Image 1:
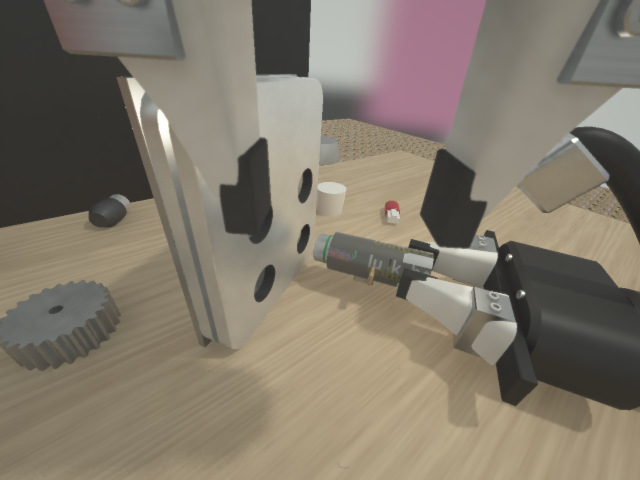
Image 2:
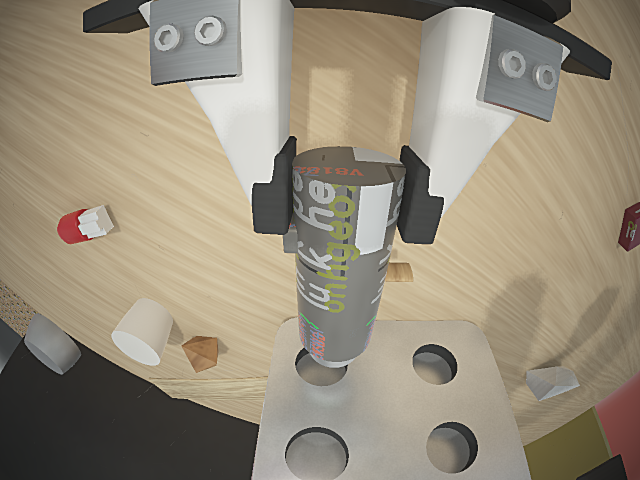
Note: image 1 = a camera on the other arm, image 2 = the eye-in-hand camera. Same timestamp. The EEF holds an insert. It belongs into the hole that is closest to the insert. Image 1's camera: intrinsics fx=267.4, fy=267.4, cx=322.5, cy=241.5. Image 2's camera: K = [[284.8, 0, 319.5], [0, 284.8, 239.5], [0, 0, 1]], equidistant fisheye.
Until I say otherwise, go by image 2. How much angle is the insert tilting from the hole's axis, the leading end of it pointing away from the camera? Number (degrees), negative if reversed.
+1.4
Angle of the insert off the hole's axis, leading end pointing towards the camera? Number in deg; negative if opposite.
-1.4
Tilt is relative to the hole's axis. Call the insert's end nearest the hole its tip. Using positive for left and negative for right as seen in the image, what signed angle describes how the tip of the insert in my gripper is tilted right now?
-1.7°
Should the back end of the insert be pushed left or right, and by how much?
Right, 1.7°
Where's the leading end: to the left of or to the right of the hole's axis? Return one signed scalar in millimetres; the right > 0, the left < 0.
+4
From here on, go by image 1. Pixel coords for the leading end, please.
(318, 246)
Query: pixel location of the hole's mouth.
(303, 238)
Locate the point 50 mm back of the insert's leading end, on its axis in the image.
(389, 264)
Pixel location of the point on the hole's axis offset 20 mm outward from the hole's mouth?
(329, 246)
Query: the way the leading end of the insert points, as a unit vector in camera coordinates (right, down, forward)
[-0.94, -0.23, 0.26]
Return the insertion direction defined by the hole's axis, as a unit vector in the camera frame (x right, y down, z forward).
[-0.93, -0.26, 0.27]
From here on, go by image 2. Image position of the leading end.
(333, 347)
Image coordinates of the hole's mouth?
(321, 363)
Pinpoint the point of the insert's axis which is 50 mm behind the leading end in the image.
(343, 245)
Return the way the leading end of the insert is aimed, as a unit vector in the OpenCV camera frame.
[-0.02, 0.81, 0.58]
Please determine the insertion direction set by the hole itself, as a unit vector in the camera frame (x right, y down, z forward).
[-0.05, 0.83, 0.56]
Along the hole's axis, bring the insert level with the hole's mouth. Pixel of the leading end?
(331, 363)
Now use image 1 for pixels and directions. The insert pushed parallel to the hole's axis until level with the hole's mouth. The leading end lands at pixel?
(301, 241)
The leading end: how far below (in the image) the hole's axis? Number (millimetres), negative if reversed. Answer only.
+2
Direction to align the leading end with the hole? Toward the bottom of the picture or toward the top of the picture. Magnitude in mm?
Up, 2 mm
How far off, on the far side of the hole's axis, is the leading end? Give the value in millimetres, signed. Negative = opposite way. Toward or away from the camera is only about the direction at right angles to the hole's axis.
-3
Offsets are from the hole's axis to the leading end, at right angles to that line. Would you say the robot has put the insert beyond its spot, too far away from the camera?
No
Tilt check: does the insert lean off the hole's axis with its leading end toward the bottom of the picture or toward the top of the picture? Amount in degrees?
Down, 2.1 degrees
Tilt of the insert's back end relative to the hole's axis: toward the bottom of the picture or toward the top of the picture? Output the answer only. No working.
Up
